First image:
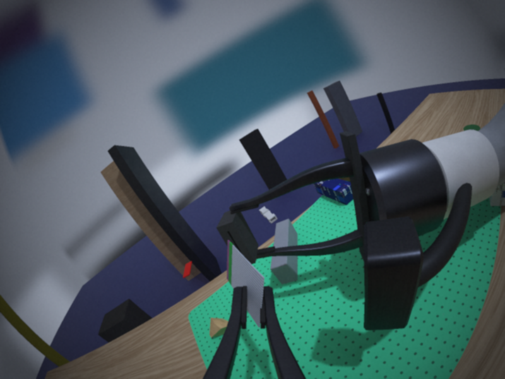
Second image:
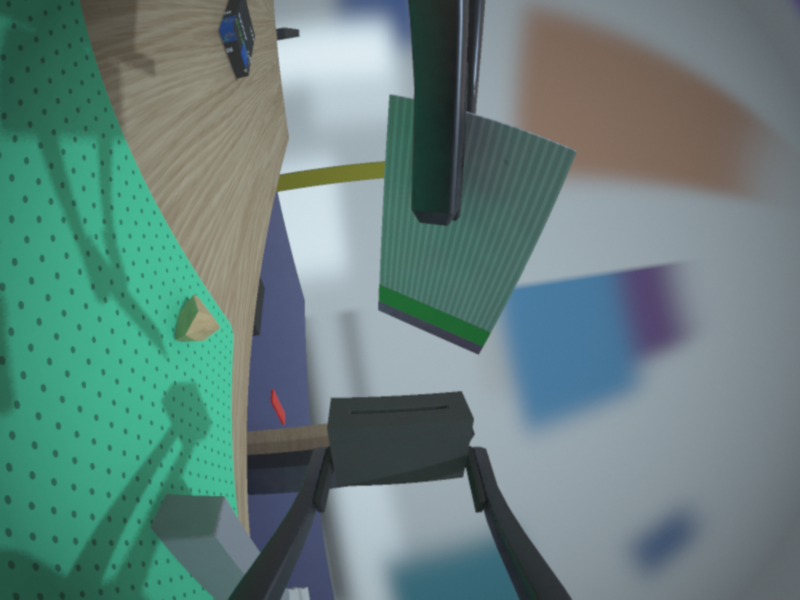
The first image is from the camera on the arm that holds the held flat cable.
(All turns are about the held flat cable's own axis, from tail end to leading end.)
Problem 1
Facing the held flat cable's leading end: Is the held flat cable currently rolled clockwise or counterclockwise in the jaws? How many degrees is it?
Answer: counterclockwise, 4°

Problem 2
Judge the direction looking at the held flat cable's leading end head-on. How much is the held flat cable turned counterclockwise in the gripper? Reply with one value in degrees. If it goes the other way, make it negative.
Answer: 4

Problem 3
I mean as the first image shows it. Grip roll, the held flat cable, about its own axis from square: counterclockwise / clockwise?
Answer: clockwise

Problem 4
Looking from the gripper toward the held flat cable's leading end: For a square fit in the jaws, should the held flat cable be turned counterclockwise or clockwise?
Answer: counterclockwise
